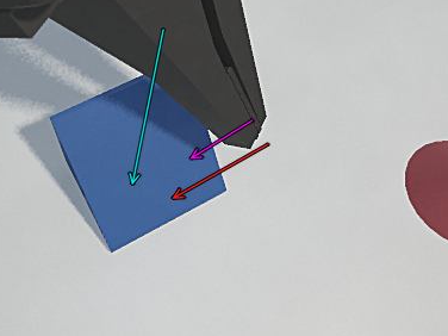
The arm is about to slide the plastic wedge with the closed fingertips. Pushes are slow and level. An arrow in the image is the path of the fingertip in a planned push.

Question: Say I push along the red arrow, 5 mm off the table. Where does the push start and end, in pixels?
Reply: From [267, 144] to [173, 197]

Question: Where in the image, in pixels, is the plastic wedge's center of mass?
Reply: [138, 150]

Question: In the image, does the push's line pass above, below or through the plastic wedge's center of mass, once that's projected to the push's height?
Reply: Below it

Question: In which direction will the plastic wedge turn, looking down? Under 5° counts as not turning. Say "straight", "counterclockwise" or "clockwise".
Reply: clockwise
